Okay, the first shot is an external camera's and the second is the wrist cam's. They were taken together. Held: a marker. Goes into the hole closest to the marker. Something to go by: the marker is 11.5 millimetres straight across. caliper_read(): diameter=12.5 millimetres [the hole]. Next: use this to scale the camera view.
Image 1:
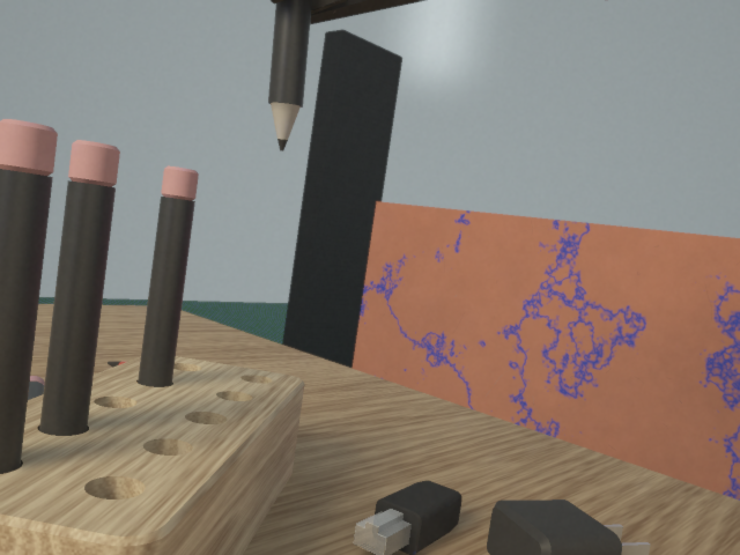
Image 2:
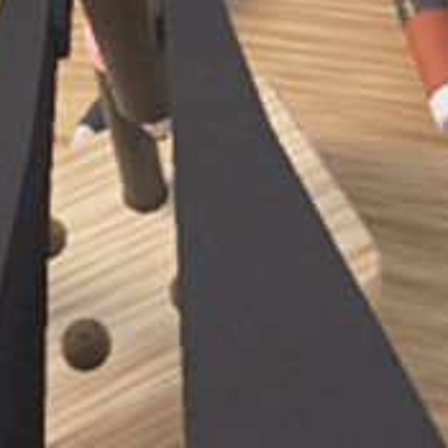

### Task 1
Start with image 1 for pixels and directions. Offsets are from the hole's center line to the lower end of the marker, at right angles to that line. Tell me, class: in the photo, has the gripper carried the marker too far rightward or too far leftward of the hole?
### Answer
It has carried it too far rightward.
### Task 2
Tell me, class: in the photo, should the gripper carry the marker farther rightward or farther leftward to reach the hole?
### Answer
It should carry it farther leftward.
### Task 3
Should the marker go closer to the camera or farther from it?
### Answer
Farther
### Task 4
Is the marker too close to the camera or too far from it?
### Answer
Too close
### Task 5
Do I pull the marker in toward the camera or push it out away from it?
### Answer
Push it out away from the camera, 4 mm.
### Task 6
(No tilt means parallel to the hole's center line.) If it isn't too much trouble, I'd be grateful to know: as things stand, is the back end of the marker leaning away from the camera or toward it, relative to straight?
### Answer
Toward
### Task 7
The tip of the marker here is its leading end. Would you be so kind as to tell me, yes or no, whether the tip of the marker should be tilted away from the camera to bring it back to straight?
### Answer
No
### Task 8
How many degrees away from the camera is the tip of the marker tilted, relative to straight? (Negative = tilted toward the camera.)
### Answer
3°
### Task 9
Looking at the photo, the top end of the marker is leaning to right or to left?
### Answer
left
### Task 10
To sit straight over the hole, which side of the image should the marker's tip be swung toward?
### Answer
Left
